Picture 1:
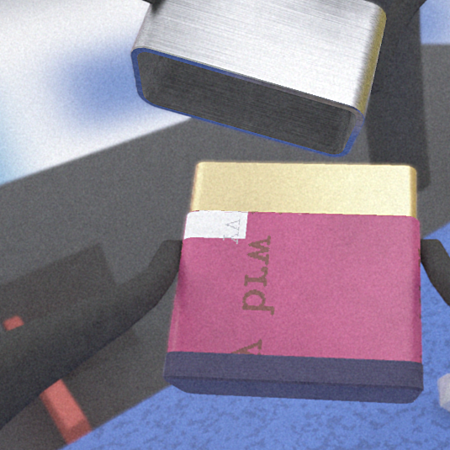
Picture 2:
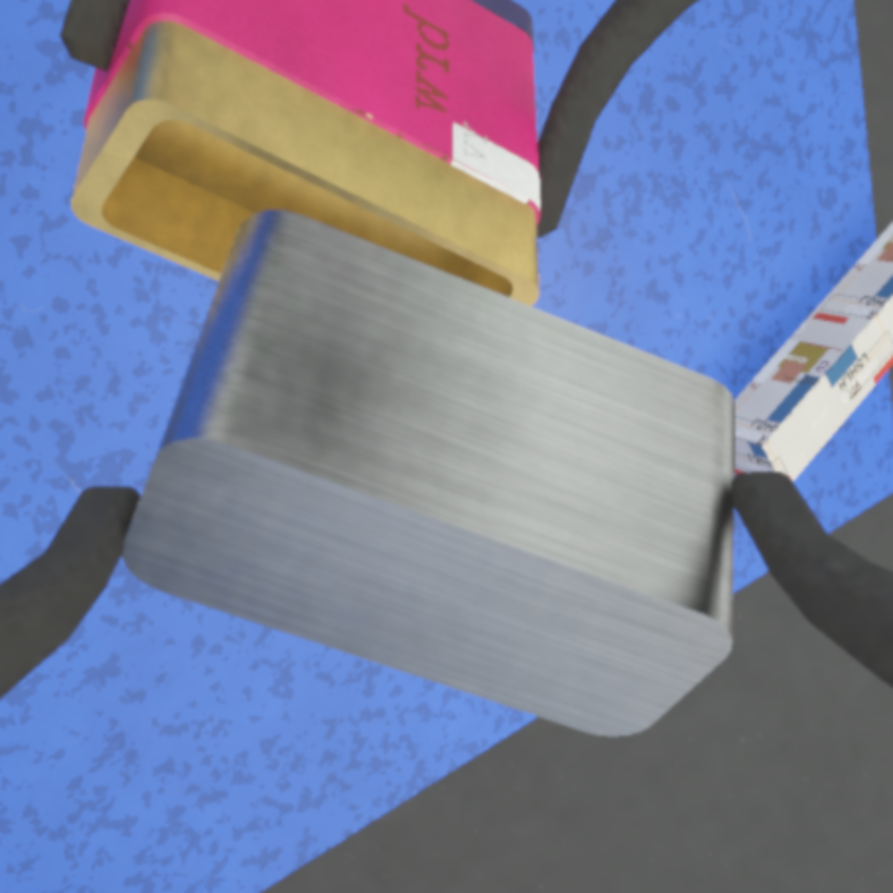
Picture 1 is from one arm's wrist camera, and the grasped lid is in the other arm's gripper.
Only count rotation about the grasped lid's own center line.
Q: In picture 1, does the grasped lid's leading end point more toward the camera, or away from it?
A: Toward
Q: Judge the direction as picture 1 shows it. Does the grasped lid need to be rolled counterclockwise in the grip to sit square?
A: No
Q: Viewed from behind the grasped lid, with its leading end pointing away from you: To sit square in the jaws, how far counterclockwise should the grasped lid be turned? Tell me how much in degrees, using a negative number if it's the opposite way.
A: 22
